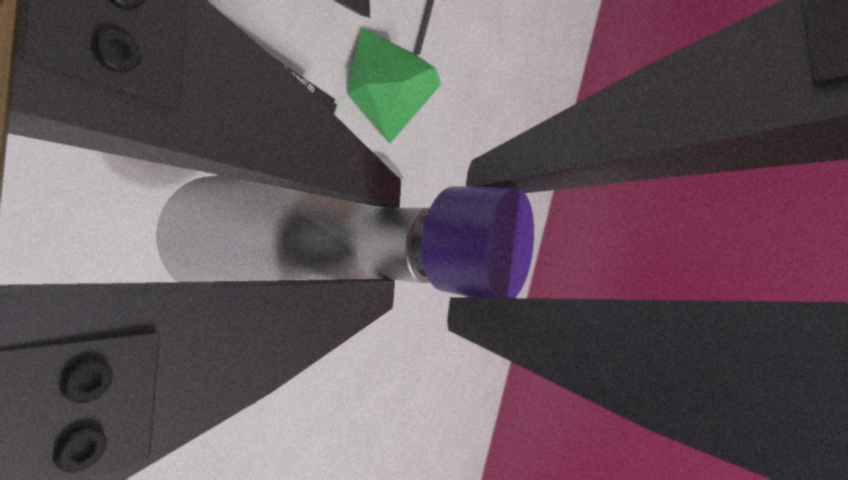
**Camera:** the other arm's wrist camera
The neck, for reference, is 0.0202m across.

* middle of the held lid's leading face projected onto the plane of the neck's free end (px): [417, 238]
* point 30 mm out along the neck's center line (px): [541, 250]
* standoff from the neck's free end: 9.9 mm
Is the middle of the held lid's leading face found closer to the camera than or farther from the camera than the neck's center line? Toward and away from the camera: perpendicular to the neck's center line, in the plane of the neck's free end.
closer
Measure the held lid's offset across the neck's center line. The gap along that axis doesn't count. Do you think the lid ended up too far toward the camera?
Yes
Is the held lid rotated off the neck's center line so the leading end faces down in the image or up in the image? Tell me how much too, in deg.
4 deg up
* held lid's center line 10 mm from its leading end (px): [488, 243]
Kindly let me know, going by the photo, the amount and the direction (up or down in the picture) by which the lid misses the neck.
Up, 1.8 mm
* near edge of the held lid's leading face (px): [420, 237]
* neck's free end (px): [429, 245]
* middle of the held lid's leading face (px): [451, 239]
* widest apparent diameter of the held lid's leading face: 106 px
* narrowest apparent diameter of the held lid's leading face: 55 px
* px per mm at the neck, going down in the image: 3.8
